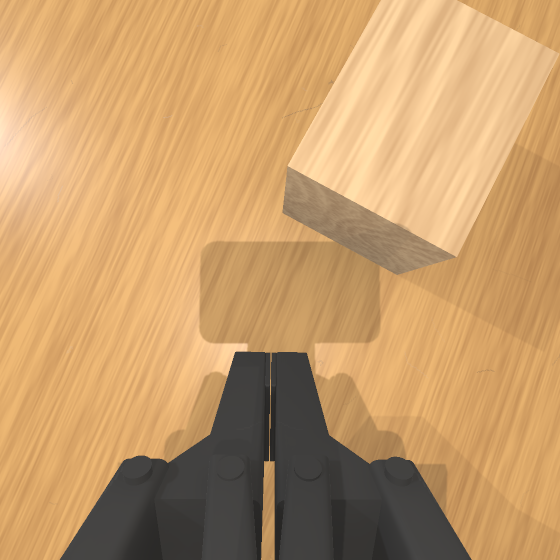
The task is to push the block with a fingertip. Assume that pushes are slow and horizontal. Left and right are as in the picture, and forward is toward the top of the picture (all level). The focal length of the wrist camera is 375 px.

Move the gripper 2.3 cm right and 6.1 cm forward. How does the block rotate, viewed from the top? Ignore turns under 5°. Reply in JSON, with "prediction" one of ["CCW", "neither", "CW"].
{"prediction": "CW"}
